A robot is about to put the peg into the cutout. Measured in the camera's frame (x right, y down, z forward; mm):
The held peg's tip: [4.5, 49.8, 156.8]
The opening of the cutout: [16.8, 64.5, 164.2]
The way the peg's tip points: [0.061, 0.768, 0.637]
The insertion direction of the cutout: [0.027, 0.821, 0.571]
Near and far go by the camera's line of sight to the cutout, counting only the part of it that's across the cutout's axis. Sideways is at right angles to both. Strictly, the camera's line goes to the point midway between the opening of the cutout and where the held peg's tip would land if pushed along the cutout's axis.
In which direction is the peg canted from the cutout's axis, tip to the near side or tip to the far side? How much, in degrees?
5 degrees to the far side
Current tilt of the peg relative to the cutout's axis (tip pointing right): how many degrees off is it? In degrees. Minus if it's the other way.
+2
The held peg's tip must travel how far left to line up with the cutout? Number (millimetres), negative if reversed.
-11.9
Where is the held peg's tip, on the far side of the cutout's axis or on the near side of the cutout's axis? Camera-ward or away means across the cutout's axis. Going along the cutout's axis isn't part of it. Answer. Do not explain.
far side
